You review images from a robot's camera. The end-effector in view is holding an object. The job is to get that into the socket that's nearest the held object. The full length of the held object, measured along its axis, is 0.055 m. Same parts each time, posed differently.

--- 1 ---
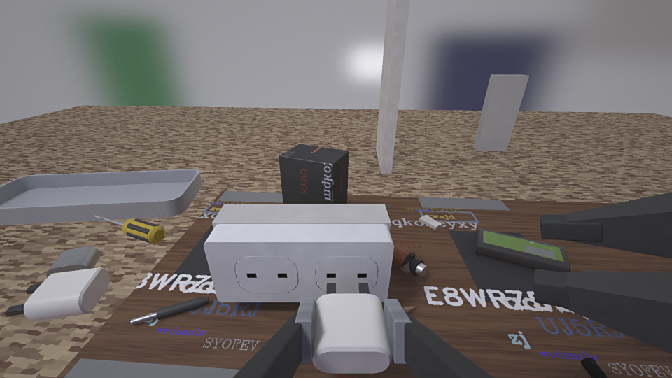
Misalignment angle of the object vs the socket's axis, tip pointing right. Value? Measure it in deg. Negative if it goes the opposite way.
0

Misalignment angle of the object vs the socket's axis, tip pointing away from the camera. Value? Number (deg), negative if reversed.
0

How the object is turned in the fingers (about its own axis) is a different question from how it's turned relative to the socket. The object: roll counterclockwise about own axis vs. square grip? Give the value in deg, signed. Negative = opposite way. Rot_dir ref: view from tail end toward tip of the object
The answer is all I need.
0
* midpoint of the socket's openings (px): (346, 275)
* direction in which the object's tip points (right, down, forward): [0.00, -0.47, 0.88]

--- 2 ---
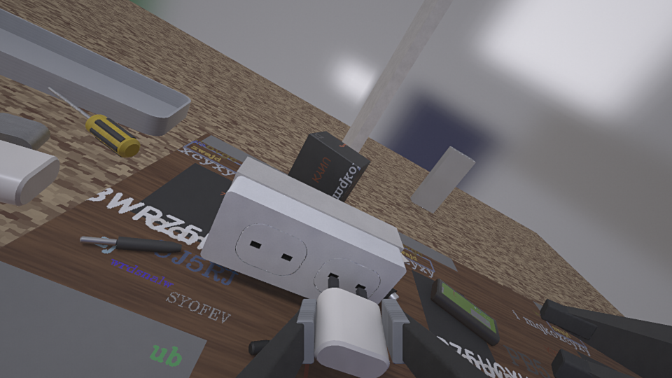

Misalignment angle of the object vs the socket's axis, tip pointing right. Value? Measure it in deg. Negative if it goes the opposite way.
0

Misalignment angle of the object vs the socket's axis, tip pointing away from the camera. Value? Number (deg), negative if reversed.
0

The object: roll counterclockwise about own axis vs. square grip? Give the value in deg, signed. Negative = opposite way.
-29
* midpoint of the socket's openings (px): (347, 281)
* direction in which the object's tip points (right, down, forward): [0.00, -0.47, 0.88]

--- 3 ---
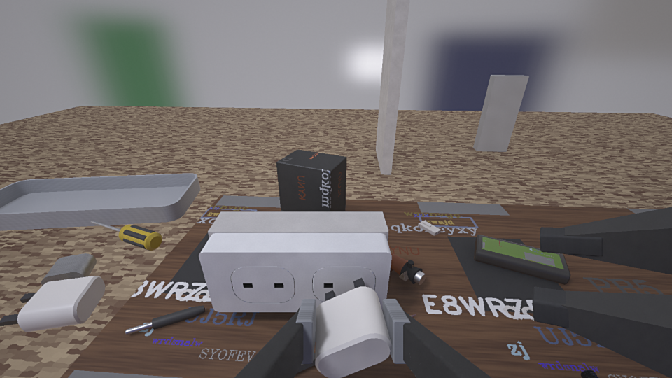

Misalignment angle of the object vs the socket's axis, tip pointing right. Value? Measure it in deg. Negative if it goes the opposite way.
-3

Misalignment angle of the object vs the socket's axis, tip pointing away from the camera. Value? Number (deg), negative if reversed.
6

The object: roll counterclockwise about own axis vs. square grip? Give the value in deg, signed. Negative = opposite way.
27
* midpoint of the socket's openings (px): (343, 285)
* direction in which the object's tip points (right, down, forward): [-0.05, -0.38, 0.92]

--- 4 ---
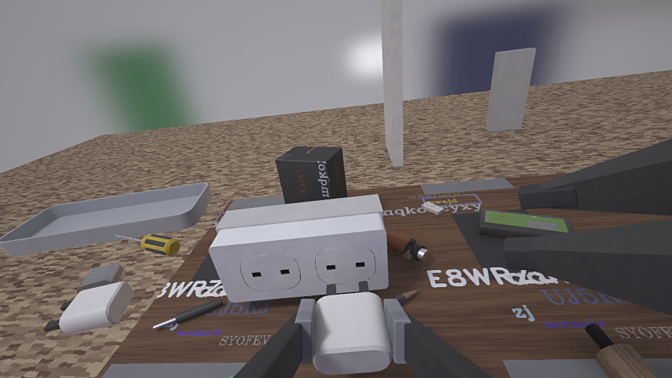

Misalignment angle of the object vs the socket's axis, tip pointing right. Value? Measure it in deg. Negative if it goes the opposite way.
0

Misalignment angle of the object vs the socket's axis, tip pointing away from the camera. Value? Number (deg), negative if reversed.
0

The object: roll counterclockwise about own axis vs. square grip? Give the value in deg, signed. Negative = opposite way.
7
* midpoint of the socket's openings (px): (345, 266)
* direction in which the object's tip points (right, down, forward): [0.00, -0.47, 0.88]

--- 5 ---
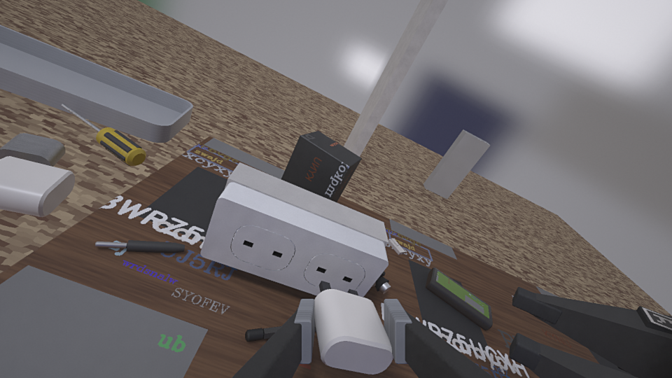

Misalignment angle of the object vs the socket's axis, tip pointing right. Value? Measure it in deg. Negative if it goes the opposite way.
-12

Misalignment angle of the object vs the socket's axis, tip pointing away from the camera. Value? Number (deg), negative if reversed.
8

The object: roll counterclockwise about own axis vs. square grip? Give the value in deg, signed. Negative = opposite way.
-27
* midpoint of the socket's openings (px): (334, 274)
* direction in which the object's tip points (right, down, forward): [-0.18, -0.37, 0.91]

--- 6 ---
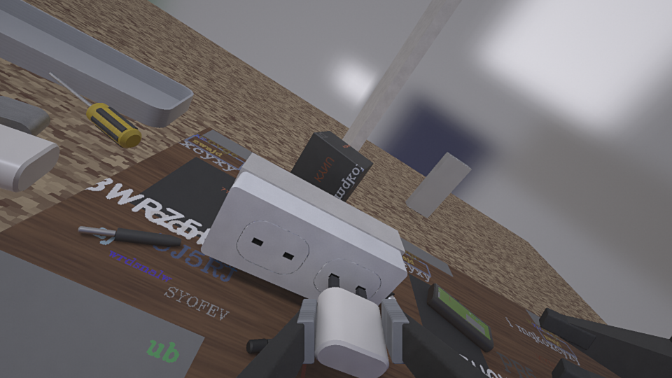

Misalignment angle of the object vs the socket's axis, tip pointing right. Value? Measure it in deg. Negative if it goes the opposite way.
0

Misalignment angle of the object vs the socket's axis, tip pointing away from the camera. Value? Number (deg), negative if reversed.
0

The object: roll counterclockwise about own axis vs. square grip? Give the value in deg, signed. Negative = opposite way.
-31
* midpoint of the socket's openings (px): (347, 283)
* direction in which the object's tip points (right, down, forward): [0.00, -0.47, 0.88]

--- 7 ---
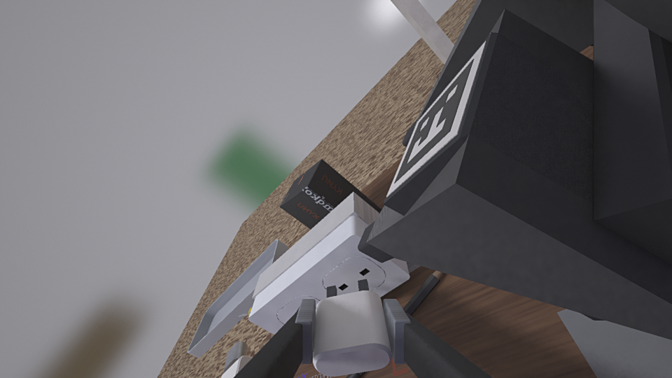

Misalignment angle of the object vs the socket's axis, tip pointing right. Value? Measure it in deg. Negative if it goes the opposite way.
-3

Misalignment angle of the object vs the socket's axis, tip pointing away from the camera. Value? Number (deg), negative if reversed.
3

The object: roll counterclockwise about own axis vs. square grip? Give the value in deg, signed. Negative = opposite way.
16
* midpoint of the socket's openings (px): (353, 279)
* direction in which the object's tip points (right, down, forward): [0.00, -0.47, 0.88]
